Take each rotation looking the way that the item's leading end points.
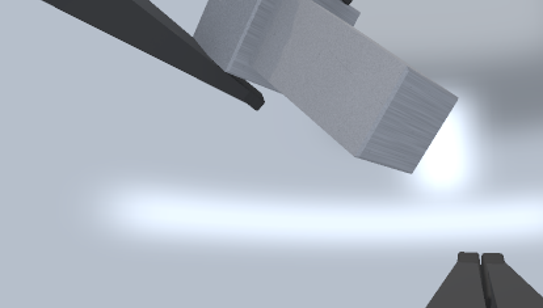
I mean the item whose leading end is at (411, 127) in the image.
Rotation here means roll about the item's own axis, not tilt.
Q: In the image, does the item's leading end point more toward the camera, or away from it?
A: Toward
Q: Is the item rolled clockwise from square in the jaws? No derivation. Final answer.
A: Yes
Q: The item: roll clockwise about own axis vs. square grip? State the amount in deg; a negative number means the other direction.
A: 13
